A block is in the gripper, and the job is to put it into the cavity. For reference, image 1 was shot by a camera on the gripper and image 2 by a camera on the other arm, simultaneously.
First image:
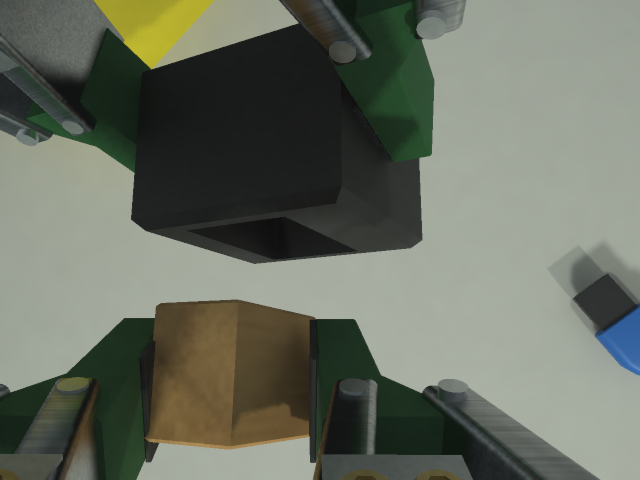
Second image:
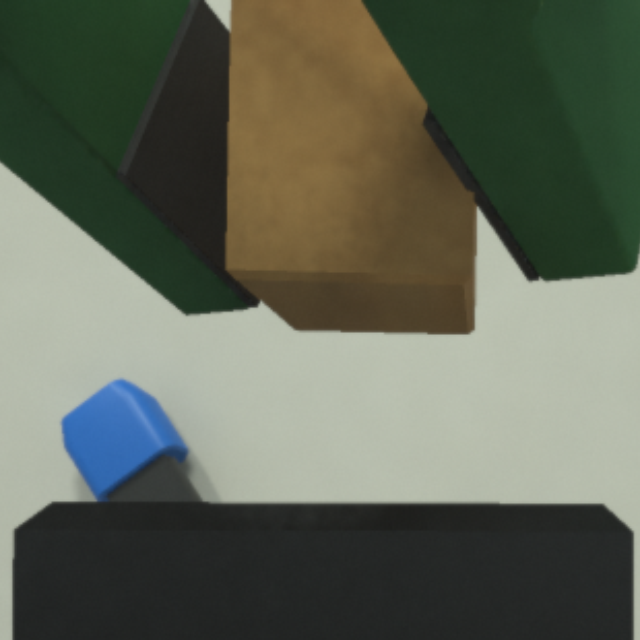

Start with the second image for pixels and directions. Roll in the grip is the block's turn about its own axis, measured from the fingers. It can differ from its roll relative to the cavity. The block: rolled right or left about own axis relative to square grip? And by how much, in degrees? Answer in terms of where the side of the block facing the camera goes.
Right, 29°

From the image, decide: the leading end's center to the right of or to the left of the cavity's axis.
Left

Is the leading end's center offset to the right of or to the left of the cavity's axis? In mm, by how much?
Left, 1.1 mm

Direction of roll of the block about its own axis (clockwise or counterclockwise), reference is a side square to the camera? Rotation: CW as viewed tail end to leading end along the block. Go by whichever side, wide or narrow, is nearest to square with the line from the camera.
Clockwise

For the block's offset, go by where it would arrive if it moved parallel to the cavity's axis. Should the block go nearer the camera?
No

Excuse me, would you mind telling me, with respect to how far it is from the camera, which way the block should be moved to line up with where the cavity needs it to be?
Farther from the camera
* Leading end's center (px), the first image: [242, 310]
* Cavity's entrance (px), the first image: [278, 241]
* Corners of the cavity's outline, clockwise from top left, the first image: [185, 230], [284, 216], [358, 251], [273, 259]
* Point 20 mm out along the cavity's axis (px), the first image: [277, 325]
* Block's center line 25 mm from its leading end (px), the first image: [236, 433]
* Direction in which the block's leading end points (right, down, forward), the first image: [0.03, -0.97, 0.23]
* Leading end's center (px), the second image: [368, 311]
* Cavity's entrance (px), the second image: [378, 504]
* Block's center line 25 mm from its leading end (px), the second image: [373, 40]
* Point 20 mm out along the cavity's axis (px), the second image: [379, 312]
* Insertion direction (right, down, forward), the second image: [0.00, 1.00, -0.01]
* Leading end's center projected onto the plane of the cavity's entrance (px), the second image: [367, 503]
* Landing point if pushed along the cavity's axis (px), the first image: [245, 228]

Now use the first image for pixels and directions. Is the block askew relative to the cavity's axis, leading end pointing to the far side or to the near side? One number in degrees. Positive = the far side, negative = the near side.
0
